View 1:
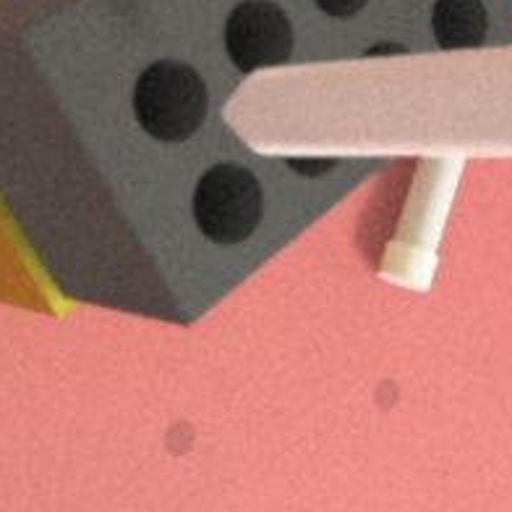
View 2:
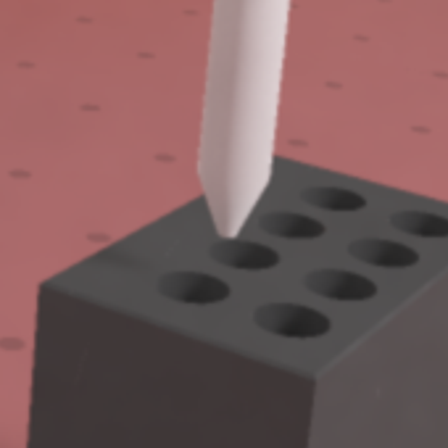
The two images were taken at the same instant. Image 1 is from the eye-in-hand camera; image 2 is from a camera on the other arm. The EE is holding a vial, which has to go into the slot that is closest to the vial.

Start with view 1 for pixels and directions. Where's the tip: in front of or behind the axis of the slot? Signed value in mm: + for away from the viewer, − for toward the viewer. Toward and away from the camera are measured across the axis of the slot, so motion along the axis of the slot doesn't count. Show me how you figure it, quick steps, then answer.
View 1: tip at (230, 112), slot at (170, 99)
View 2: tip at (226, 234), slot at (192, 287)
Let g be the gap along the axis, d the offset away from view 1's camera, and s the offset downward in view 1
s ≈ 2.3 mm
In view 1 it looks 8.2 mm out along the axis: 0.48 g + 0.88 d - 0.01 s = 8.2
In view 2 it looks 9.1 mm out along the axis: 0.91 g + 0.22 d - 0.34 s = 9.1
Solving: g = 9.9 mm, d = 3.9 mm
Answer: 3.9
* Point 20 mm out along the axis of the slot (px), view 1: (243, 95)
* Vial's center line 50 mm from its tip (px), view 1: (467, 103)
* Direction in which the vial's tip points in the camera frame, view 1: [-0.55, 0.03, 0.84]
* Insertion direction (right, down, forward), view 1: [-0.55, 0.03, 0.84]
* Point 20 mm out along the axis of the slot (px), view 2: (203, 172)
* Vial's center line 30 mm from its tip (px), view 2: (245, 55)
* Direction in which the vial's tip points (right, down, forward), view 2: [-0.07, 0.96, 0.28]
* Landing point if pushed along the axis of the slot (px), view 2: (220, 289)
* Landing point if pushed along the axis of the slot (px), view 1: (196, 114)
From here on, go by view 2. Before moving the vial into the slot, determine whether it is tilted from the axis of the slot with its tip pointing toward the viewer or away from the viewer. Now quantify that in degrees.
0°
